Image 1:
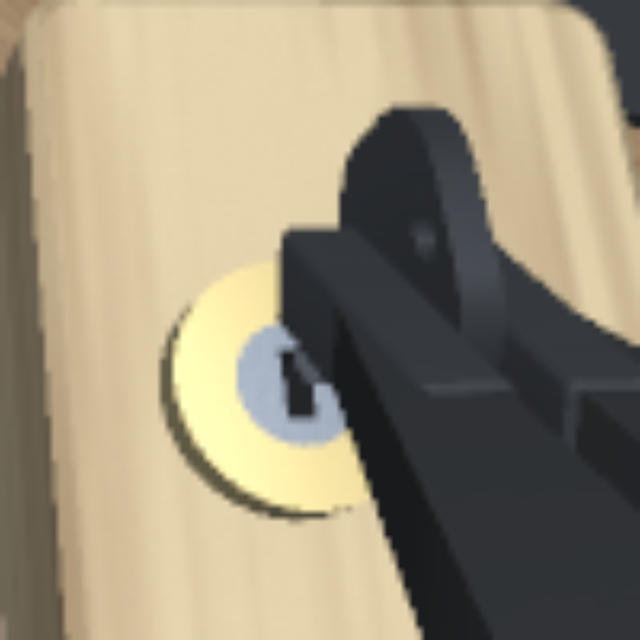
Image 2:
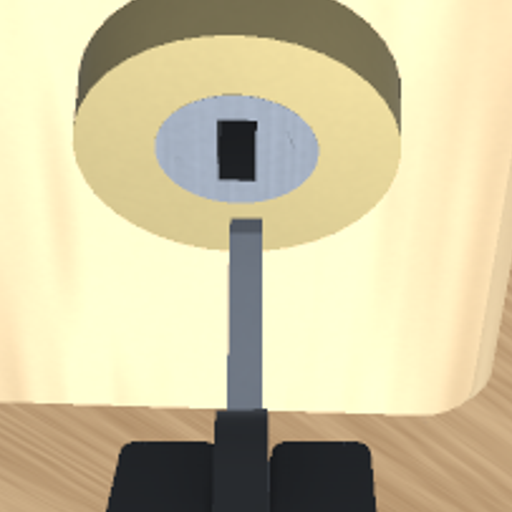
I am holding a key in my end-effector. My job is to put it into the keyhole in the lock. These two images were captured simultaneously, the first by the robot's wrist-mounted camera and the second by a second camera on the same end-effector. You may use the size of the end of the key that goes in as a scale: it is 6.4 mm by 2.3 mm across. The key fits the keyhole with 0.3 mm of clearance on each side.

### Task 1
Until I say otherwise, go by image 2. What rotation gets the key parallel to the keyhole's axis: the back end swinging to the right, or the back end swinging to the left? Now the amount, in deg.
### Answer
left, 2°

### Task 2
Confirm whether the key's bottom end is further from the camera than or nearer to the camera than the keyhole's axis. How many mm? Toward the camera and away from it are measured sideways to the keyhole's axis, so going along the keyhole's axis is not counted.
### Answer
further, 1.0 mm

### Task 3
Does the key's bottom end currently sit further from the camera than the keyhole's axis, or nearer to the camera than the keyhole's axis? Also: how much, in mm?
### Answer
further, 1.0 mm

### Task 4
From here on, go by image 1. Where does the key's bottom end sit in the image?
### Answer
[306, 358]

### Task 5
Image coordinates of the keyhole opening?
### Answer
[297, 383]

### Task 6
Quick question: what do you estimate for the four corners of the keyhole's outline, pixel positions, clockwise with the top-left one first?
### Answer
[278, 348], [307, 348], [317, 418], [287, 418]

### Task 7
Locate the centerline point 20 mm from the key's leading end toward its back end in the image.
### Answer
[371, 300]

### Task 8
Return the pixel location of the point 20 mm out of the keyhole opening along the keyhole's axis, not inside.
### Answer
[366, 337]

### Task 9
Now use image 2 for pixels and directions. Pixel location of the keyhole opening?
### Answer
[236, 150]

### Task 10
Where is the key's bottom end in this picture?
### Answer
[246, 226]

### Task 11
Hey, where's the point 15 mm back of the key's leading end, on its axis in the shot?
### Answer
[245, 397]

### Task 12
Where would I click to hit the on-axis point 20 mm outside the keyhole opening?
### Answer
[226, 367]

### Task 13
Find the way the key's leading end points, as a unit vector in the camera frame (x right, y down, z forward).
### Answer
[-0.01, -0.84, 0.55]

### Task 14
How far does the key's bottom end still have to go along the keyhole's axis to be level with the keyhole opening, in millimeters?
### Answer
6.4 mm

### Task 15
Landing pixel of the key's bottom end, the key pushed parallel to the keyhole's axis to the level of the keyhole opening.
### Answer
[249, 160]

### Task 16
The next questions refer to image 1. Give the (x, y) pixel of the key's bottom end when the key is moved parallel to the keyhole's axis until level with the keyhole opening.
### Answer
[286, 372]
